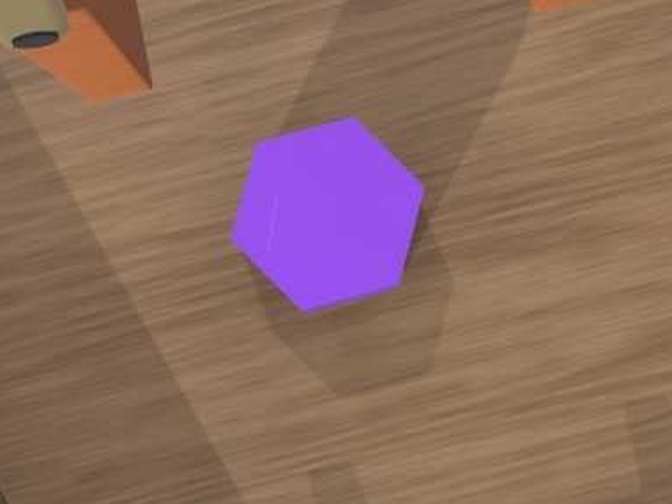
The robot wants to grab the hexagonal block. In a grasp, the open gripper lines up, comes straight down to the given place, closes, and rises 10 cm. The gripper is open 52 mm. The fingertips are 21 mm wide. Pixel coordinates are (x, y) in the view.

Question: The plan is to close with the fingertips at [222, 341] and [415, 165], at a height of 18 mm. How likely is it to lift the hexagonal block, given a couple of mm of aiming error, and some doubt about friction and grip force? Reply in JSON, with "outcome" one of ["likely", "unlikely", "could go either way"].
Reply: {"outcome": "likely"}
